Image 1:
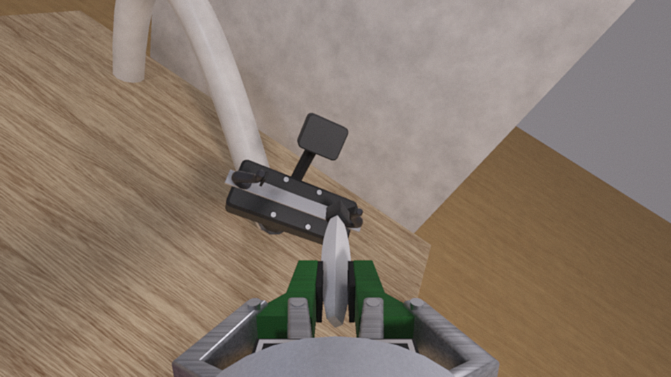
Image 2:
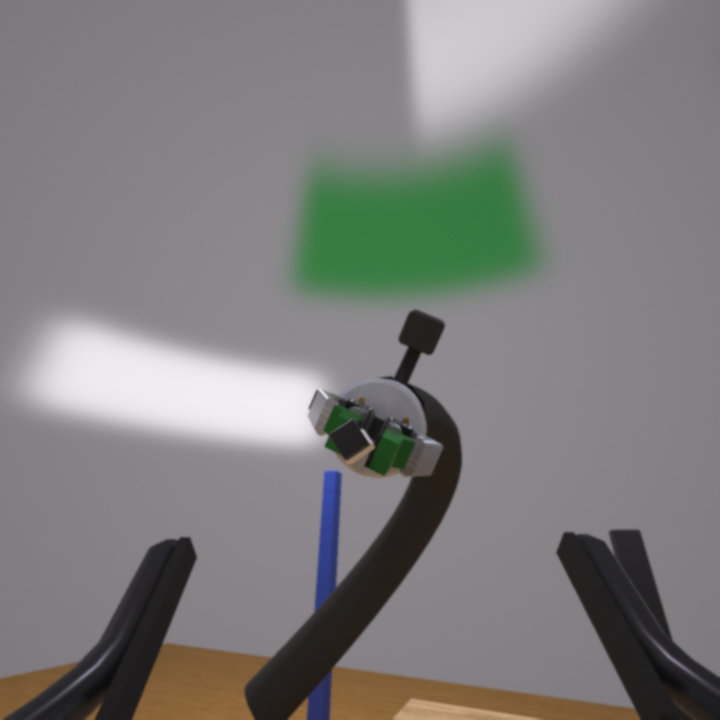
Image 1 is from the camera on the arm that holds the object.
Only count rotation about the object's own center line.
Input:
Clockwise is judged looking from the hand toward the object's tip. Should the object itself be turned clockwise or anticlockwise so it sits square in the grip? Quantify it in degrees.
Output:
32 degrees clockwise
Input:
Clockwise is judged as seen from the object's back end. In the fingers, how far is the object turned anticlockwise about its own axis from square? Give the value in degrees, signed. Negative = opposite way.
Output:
32
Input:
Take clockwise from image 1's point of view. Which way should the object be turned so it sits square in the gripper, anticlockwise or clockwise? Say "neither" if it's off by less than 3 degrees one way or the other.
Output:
clockwise
